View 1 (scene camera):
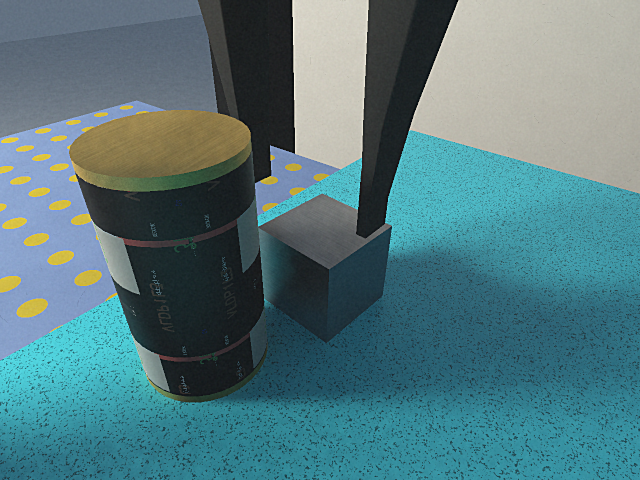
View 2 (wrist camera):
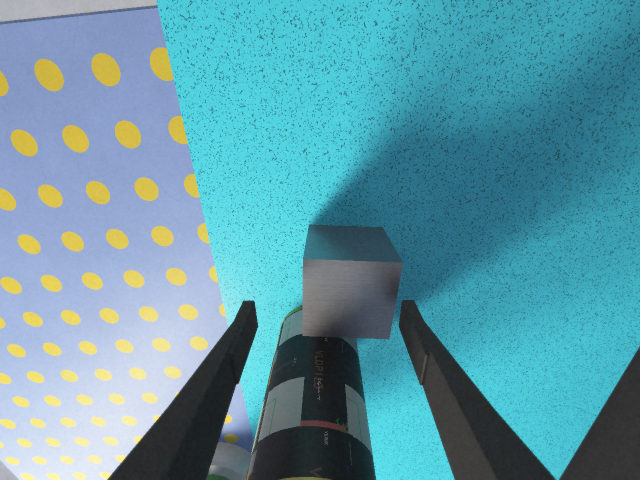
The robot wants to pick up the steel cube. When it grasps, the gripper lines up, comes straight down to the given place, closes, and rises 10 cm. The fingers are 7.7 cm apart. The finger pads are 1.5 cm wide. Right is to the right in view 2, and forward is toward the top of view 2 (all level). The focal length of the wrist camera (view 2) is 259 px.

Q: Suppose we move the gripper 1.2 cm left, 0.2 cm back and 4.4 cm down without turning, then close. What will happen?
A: A finger hits the steel cube on the way in.
